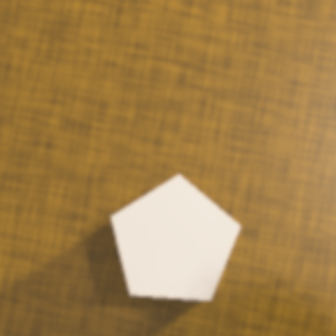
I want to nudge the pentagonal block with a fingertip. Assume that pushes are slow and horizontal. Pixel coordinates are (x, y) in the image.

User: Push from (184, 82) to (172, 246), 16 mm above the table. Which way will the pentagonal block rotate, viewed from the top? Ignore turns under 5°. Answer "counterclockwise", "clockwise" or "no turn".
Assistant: no turn
